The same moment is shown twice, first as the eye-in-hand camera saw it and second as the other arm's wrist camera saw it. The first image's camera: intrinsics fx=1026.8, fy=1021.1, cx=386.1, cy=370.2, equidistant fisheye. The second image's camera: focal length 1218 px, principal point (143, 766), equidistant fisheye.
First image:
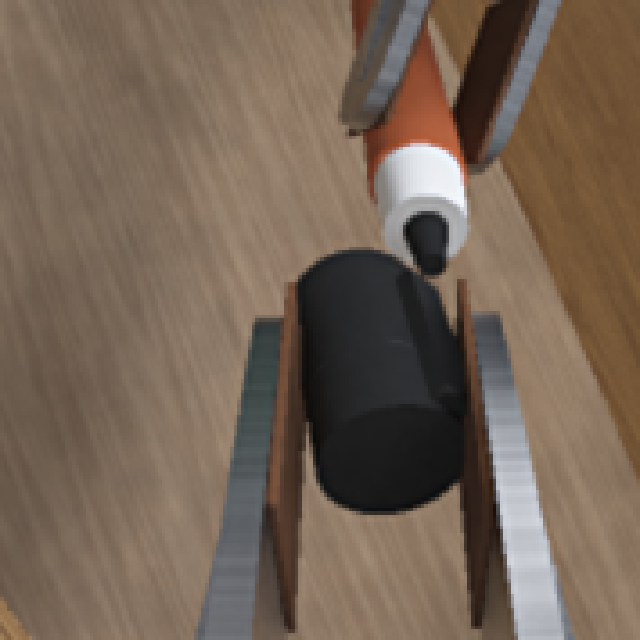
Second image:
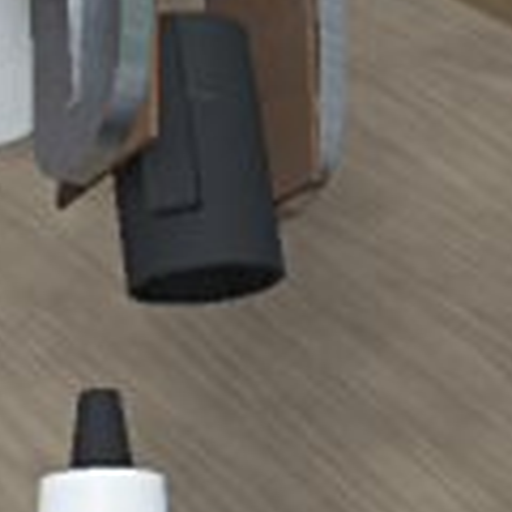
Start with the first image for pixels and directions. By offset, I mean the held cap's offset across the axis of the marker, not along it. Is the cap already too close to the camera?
Yes
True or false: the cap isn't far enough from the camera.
True
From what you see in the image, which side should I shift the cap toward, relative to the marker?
The right
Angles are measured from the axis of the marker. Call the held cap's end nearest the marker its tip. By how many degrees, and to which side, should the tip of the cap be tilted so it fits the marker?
6° to the right
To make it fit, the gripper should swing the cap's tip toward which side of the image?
Right
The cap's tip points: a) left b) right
a
